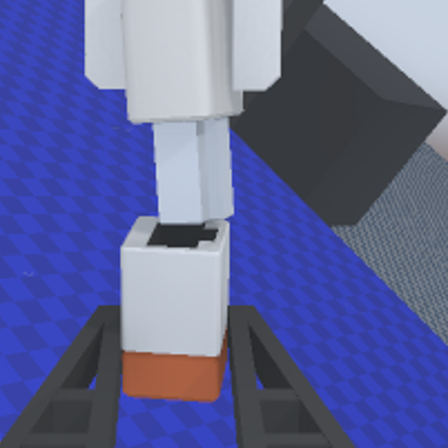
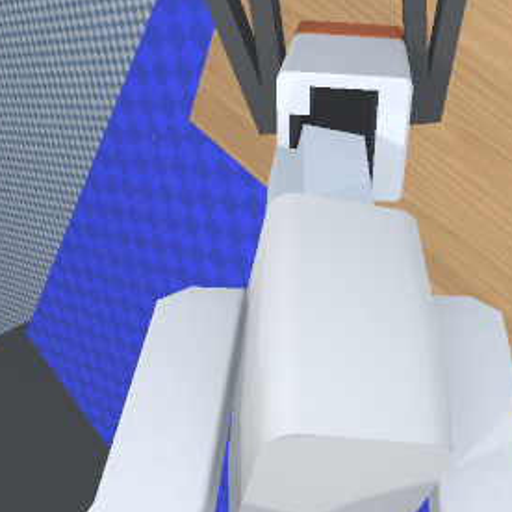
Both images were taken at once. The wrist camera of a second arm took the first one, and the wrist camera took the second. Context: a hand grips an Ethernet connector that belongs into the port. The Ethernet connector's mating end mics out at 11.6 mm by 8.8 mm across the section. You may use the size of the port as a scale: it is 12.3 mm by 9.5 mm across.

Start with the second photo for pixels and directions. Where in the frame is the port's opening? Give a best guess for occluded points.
(342, 141)
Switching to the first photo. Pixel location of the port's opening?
(177, 233)
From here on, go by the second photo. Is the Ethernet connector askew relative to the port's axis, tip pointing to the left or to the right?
left
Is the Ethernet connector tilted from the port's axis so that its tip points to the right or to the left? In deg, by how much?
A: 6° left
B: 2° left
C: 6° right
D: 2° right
A
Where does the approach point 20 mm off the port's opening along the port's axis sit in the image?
(332, 240)
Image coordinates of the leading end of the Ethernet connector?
(321, 171)
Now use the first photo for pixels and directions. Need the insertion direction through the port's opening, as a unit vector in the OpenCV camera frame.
[0.00, 0.95, 0.30]
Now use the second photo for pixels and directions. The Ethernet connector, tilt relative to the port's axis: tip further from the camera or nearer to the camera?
nearer
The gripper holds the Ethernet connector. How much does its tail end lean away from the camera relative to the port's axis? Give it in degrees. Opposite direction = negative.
10
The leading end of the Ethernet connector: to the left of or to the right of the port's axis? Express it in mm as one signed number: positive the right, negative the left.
-1.9
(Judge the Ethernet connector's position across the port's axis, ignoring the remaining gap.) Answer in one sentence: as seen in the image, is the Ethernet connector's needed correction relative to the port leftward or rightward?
Its needed correction is rightward.
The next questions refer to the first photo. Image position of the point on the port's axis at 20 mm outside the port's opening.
(177, 100)
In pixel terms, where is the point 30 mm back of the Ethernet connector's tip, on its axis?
(181, 16)
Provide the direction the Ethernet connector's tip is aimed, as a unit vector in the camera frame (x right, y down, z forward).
[0.07, 0.99, 0.11]
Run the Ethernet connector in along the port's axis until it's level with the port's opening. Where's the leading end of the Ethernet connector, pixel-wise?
(194, 227)
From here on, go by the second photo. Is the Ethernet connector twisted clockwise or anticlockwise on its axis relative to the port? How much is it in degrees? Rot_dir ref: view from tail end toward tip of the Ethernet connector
clockwise, 12°
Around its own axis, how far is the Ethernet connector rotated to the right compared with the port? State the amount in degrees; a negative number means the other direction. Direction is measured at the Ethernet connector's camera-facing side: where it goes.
12
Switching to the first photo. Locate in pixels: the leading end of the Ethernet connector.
(194, 218)
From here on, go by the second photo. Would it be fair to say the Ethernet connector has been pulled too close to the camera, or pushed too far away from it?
pushed
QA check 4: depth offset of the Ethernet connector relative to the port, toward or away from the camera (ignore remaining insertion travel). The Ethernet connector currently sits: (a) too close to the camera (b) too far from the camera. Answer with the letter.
b
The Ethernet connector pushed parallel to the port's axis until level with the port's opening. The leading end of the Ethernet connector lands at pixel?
(322, 165)
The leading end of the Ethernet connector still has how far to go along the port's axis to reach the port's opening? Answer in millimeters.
1.4 mm
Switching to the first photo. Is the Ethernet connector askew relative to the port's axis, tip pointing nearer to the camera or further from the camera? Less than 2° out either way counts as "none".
nearer
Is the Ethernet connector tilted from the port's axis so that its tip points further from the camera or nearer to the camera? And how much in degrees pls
nearer, 11°
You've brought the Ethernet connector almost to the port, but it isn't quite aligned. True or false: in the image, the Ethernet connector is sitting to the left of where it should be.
False
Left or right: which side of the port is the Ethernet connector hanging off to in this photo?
right
